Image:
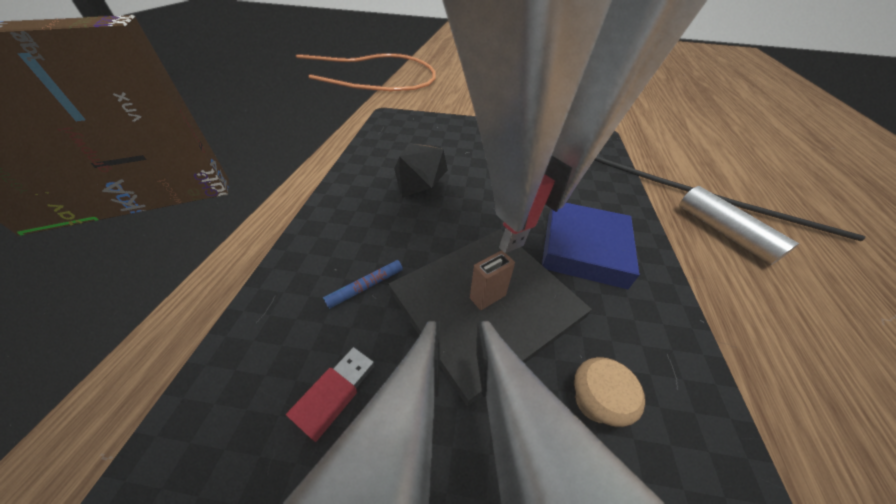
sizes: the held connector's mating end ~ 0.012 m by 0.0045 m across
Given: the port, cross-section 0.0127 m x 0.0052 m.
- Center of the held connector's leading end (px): (511, 246)
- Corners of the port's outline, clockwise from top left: (479, 266), (501, 254), (509, 261), (487, 273)
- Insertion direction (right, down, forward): [-0.03, 0.68, 0.73]
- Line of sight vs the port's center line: 42°
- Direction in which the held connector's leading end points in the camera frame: [-0.16, 0.74, 0.65]
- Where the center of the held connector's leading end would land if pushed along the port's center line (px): (509, 251)
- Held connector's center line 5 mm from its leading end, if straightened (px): (513, 238)
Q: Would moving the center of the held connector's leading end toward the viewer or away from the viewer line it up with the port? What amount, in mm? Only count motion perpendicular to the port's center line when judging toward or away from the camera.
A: 9.3 mm toward
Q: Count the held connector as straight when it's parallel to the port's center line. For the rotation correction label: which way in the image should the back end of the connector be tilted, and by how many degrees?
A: Left, 6°
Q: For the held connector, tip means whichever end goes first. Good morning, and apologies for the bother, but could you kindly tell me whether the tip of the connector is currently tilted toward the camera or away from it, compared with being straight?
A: Toward
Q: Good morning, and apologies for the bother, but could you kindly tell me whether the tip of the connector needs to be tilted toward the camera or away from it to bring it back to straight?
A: Away
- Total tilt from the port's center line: 9°
